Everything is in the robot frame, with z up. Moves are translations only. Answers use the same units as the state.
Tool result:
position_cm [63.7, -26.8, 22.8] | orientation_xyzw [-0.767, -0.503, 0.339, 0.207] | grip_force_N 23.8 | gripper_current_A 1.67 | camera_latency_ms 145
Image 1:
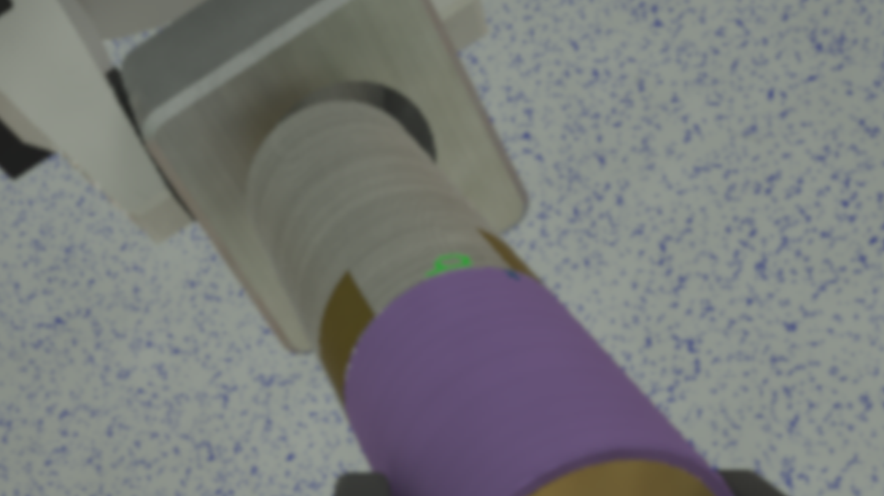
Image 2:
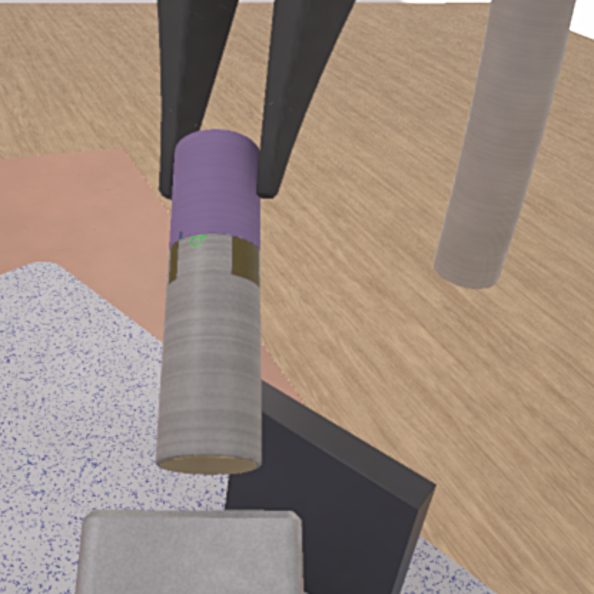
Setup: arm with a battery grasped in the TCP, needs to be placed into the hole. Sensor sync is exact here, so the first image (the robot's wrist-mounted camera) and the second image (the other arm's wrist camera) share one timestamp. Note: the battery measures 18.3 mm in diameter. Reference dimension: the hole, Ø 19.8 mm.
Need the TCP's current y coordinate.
-26.8
